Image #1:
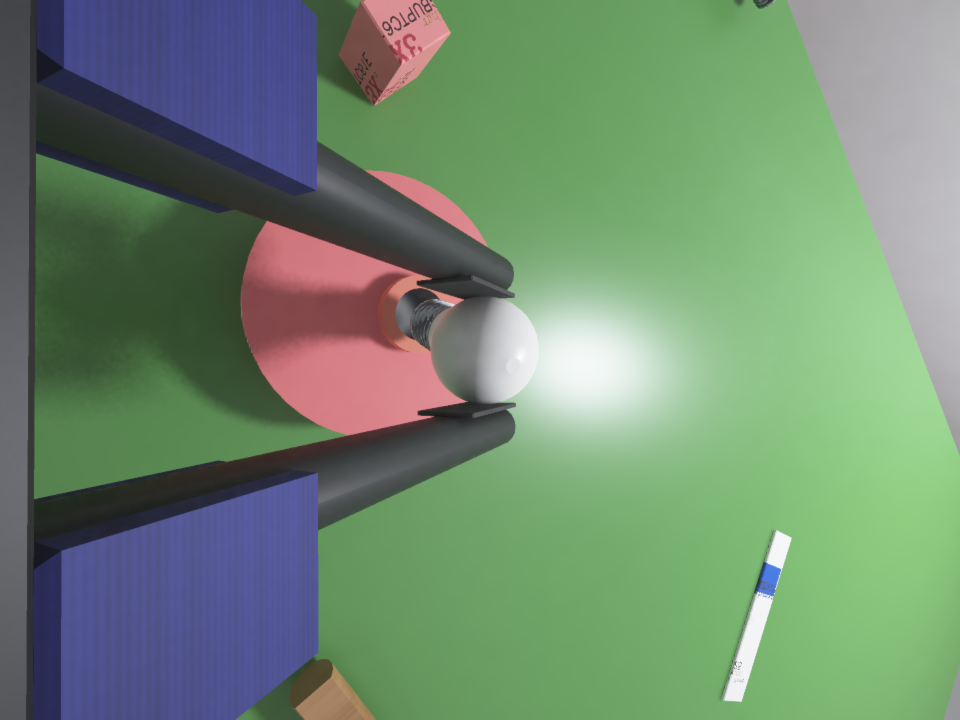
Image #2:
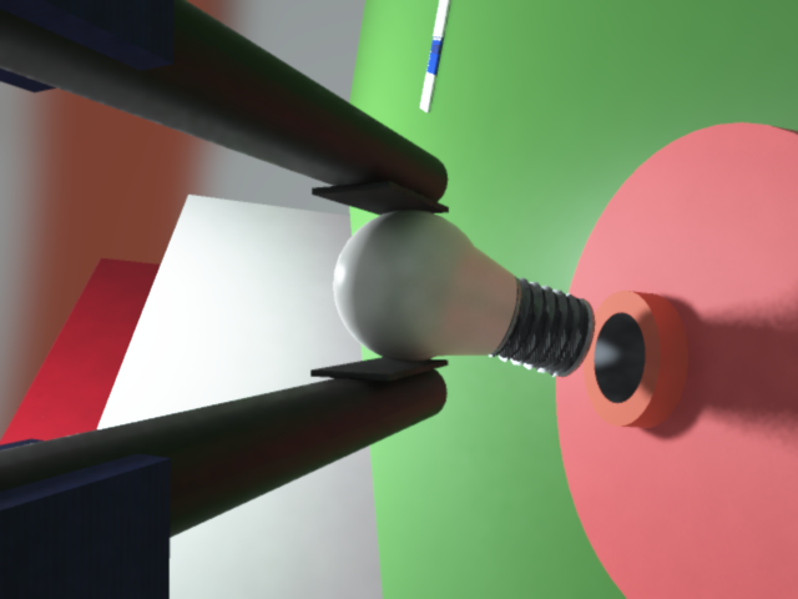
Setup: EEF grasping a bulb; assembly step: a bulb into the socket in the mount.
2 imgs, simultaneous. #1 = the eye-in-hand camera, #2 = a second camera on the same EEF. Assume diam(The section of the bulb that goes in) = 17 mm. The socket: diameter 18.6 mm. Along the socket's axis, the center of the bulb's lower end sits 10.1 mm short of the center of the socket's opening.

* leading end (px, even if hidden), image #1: [432, 323]
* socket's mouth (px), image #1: [420, 314]
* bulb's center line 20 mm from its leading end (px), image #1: [459, 337]
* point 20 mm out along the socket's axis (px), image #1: [444, 314]
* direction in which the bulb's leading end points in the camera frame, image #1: [-0.48, -0.28, 0.83]
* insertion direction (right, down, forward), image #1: [-0.49, -0.08, 0.87]
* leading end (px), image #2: [573, 338]
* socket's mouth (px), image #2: [617, 357]
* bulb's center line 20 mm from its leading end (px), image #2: [482, 309]
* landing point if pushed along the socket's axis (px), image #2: [618, 343]
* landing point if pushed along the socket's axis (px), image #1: [421, 322]
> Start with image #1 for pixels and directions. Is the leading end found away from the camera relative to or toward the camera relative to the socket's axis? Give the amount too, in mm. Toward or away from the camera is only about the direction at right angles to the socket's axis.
0 mm
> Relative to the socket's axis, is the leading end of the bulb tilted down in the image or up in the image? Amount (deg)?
11 degrees up
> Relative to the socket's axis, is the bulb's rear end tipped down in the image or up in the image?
down
